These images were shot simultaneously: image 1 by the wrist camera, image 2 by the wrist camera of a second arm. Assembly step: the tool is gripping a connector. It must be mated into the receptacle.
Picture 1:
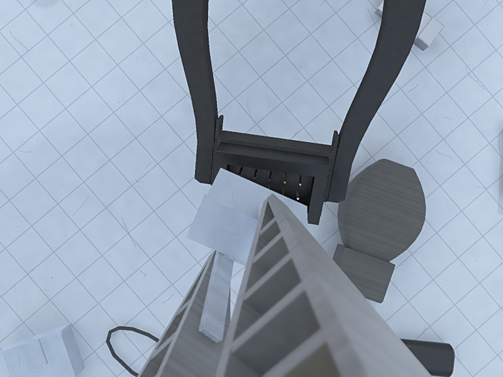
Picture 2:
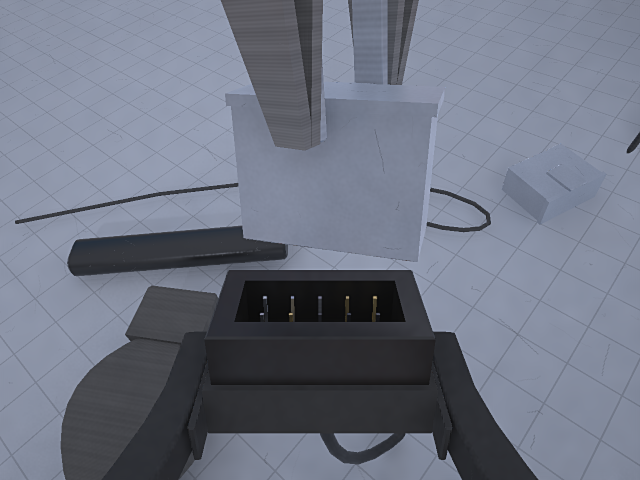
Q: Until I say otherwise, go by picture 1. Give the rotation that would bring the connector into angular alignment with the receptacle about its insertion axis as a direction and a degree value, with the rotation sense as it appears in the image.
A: anticlockwise 17 deg

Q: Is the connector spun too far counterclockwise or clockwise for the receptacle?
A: Clockwise

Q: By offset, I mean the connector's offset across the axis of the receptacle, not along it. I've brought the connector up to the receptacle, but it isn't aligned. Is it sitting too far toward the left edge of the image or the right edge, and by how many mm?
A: The left edge, 3 mm

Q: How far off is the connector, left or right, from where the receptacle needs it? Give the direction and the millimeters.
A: 3 mm left

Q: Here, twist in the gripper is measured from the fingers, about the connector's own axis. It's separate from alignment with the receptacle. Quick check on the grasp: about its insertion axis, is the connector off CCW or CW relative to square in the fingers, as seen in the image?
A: CCW

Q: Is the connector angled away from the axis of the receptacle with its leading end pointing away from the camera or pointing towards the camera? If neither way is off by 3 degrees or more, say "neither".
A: neither

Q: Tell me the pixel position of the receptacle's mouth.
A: (268, 188)

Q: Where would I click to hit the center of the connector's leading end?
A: (255, 203)

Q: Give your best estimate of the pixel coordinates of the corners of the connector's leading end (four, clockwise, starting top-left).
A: (220, 167), (306, 205), (289, 238), (205, 201)

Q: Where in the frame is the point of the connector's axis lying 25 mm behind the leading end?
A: (248, 237)

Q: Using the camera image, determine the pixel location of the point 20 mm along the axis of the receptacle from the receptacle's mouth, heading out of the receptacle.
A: (263, 210)

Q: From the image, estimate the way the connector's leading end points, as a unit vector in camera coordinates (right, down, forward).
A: [0.10, -0.37, 0.92]

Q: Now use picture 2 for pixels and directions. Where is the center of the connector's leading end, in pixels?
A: (336, 233)

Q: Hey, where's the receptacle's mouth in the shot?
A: (319, 299)

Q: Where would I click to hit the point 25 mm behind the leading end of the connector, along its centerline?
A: (337, 102)

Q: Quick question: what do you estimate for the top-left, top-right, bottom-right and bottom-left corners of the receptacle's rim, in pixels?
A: (245, 280), (394, 280), (405, 321), (234, 321)

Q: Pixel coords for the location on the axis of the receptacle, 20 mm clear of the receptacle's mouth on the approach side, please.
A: (319, 212)

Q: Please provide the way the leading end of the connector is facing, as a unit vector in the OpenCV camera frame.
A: [0.01, 0.89, 0.46]

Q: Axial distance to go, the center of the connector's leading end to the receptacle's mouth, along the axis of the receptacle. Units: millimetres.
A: 16 mm

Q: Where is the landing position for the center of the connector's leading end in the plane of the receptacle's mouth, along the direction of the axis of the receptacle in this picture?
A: (335, 299)

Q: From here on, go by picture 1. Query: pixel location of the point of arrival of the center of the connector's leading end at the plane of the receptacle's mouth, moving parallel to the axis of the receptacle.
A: (259, 187)
